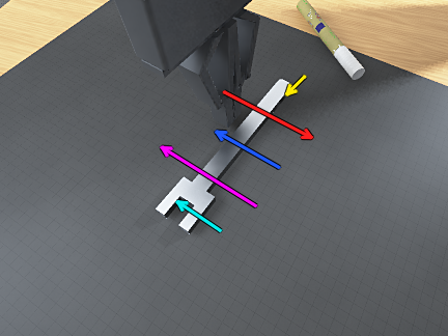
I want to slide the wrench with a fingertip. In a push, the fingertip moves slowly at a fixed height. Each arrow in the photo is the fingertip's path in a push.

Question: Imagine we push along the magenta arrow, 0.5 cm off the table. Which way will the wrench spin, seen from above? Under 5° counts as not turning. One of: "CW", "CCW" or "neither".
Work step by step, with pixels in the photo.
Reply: The push goes from (255, 205) to (162, 147).
In the photo, it goes mostly left.
The center of mass is at (231, 149).
The push's line passes below the center of mass.
Pushing left, below the center of mass, turns it clockwise.
Answer: CW
